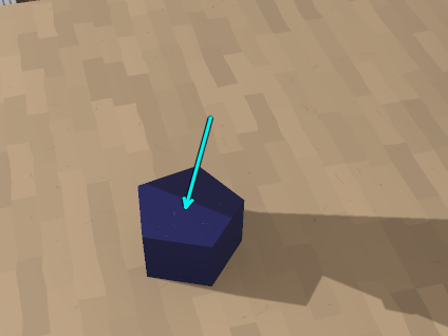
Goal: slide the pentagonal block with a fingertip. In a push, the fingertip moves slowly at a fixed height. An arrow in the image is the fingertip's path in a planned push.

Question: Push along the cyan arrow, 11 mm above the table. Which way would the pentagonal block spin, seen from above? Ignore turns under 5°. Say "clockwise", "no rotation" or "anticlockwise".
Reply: no rotation
